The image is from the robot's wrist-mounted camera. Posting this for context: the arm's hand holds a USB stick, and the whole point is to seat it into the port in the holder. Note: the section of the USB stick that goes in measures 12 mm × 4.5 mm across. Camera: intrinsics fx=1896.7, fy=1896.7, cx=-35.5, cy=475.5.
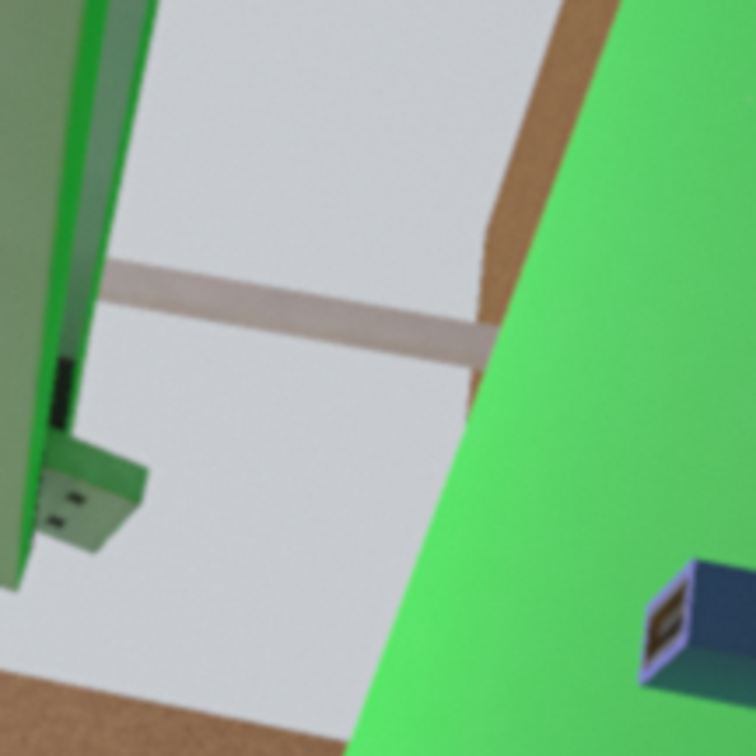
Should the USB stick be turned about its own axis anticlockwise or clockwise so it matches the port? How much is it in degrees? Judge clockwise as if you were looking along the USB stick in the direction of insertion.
clockwise, 13°

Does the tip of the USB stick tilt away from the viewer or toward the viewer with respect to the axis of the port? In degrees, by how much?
away, 17°

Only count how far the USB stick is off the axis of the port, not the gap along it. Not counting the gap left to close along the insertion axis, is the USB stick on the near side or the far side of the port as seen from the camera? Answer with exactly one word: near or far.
near

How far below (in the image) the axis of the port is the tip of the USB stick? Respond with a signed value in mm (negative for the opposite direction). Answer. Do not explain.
-0.6

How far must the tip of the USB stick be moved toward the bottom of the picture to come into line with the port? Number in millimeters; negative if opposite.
0.6

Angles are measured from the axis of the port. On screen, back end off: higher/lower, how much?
Higher, 11°

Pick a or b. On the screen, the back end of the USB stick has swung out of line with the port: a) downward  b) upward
b
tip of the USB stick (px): (122, 512)
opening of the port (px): (665, 624)
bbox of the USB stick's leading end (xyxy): [94, 466, 151, 556]
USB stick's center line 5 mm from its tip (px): (77, 494)
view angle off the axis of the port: 77°
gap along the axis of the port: 53.8 mm
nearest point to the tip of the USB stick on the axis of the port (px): (123, 518)
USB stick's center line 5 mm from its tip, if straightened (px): (73, 502)
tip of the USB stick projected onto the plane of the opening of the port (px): (676, 620)
